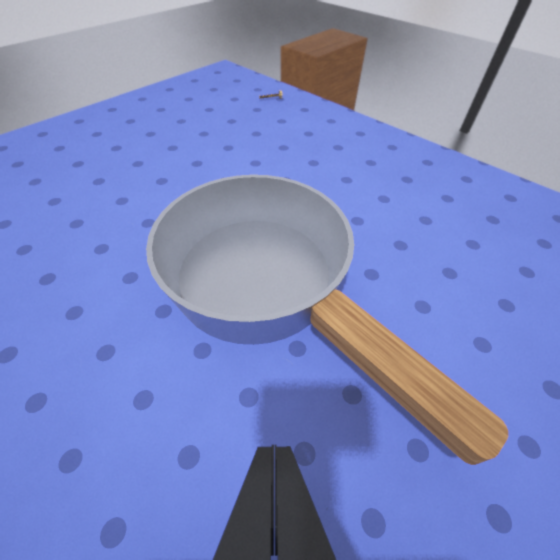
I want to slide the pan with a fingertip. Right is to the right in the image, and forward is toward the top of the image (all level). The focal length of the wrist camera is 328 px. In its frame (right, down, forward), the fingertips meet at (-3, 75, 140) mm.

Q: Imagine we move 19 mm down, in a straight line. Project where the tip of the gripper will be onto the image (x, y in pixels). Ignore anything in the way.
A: (274, 464)

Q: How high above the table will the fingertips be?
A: 17 mm

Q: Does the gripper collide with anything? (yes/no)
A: no

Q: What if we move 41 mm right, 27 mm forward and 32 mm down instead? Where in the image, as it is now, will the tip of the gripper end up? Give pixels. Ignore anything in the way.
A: (348, 413)
